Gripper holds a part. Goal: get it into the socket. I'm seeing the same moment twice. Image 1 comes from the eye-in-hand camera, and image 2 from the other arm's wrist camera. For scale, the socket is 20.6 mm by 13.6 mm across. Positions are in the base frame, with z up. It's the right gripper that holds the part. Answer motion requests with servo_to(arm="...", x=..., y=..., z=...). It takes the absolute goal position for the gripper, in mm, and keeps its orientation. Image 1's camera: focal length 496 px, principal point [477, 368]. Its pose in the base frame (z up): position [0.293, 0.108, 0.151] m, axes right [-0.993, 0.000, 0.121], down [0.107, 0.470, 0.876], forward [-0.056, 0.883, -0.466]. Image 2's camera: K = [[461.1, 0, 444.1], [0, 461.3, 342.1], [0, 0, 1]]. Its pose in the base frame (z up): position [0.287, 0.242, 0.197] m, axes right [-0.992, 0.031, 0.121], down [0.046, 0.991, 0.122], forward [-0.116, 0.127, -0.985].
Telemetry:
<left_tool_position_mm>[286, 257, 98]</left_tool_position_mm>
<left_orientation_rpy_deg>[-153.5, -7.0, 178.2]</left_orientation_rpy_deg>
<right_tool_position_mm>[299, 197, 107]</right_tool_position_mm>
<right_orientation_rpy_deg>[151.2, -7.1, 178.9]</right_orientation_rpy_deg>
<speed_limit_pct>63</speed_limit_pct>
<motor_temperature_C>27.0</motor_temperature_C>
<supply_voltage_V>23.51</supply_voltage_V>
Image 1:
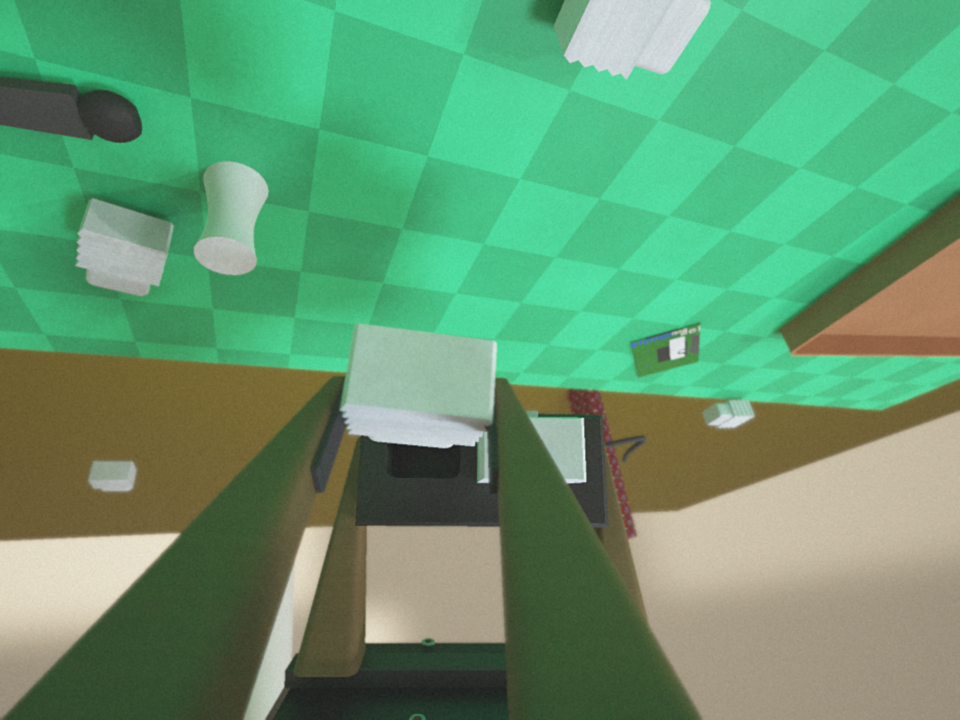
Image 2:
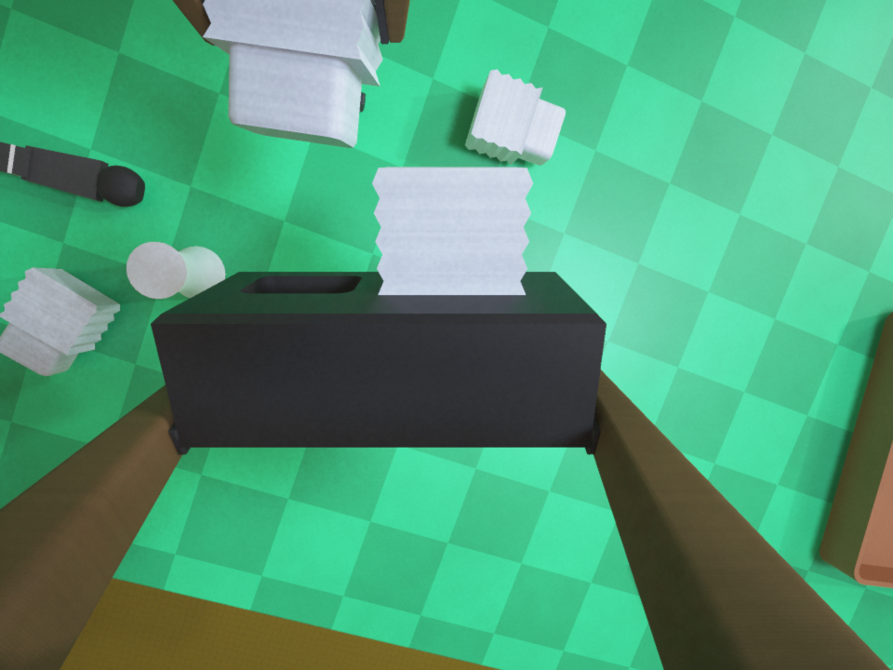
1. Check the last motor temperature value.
27.0 C

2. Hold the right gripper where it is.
servo_to(arm="right", x=299, y=197, z=107)
